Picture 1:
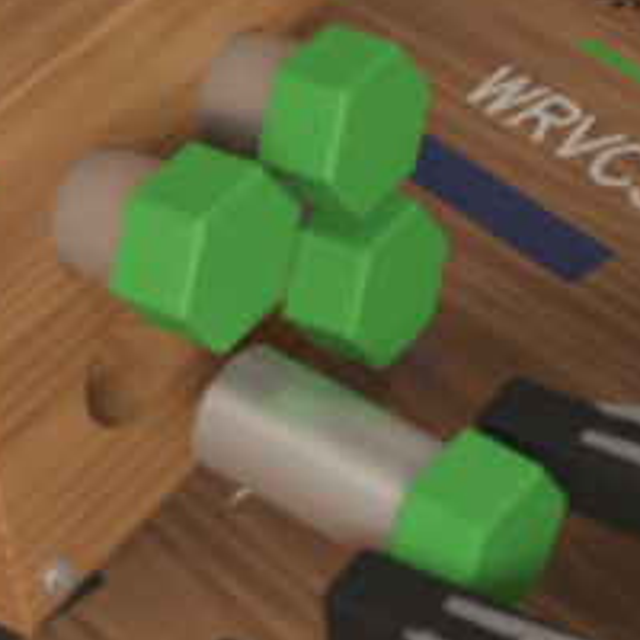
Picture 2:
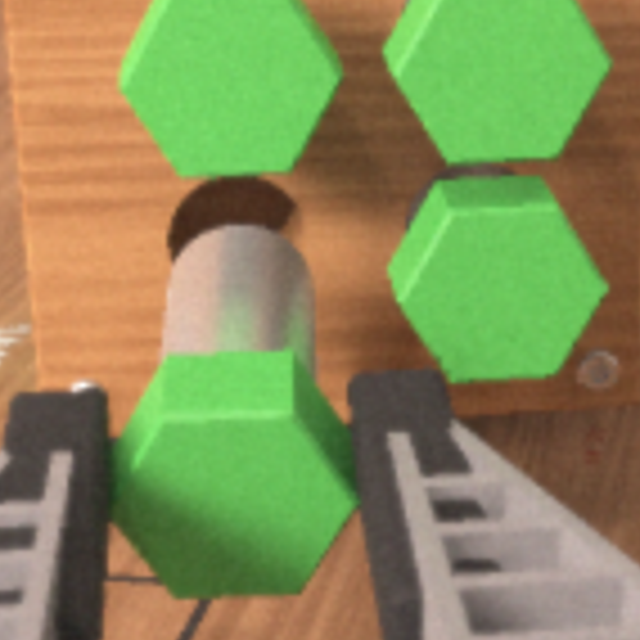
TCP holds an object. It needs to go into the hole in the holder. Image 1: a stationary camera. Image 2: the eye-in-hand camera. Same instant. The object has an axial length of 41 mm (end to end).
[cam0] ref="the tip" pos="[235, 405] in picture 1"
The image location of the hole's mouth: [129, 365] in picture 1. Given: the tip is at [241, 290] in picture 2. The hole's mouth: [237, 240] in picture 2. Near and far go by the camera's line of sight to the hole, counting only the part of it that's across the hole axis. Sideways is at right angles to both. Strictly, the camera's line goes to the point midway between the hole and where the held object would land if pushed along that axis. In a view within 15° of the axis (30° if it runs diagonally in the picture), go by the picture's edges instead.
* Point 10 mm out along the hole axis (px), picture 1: [193, 389]
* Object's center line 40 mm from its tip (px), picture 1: [509, 556]
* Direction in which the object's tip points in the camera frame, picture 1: [-0.84, -0.33, 0.42]
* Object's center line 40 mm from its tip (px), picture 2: [232, 506]
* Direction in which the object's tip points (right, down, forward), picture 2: [-0.03, -0.45, 0.89]
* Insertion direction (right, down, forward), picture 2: [-0.09, -0.34, 0.94]
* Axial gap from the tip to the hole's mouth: 16.4 mm
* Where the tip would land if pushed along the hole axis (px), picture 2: [237, 238]
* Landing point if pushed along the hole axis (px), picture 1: [129, 363]
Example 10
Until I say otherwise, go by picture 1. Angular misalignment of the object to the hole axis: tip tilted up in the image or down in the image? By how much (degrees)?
Up, 7 deg
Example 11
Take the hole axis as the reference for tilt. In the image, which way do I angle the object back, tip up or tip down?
Tip down
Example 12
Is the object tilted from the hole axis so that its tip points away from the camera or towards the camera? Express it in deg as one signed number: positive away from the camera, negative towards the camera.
-3
